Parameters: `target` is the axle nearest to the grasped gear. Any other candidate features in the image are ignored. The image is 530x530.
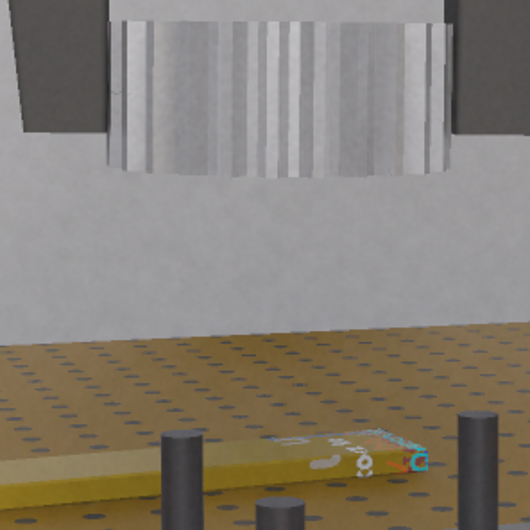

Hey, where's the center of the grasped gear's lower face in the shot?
(278, 166)

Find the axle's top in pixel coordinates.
(280, 502)

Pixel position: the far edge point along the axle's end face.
(280, 496)

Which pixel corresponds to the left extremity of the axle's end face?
(255, 502)

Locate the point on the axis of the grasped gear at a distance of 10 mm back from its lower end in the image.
(279, 67)

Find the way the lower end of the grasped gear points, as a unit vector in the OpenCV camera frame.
[-0.01, 1.00, 0.09]

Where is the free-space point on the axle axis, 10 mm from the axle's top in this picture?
(279, 404)

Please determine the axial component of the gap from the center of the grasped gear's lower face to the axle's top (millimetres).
34.1 mm

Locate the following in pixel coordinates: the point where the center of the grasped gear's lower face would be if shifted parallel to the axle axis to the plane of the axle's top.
(280, 497)

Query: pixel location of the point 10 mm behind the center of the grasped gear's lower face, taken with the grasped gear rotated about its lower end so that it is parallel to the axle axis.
(277, 67)

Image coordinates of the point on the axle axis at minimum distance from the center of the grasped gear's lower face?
(278, 167)

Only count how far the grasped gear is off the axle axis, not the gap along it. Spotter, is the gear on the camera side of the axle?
No

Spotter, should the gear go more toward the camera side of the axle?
Yes

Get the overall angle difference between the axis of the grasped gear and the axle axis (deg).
1 degree
